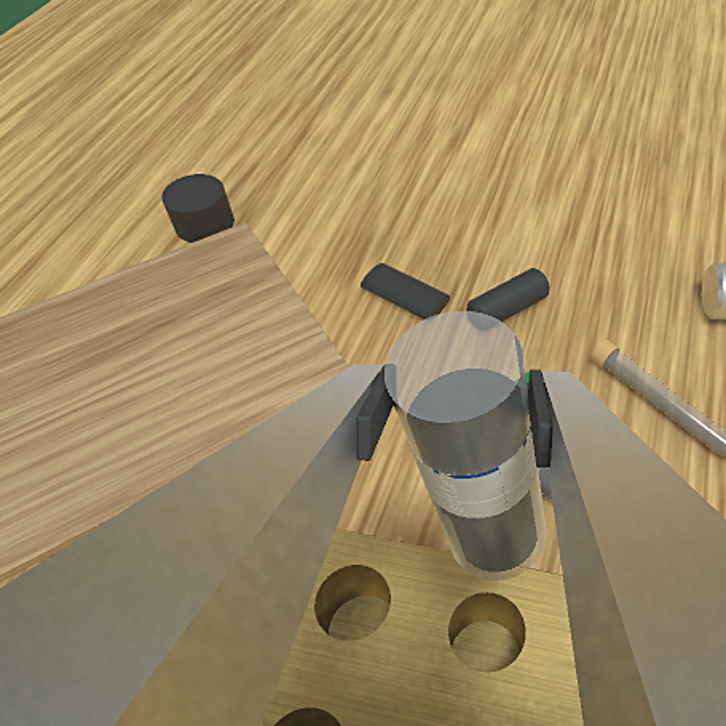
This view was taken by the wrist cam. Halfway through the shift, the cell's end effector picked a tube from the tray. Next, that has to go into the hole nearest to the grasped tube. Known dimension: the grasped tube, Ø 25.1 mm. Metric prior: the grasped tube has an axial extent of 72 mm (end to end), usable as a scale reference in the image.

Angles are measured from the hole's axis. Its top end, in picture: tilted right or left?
left
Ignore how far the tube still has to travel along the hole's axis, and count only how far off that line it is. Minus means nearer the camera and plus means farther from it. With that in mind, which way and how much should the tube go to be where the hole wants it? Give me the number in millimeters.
+1.0 mm
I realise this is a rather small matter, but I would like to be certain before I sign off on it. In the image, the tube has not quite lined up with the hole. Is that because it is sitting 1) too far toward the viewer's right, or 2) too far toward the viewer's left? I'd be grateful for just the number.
1
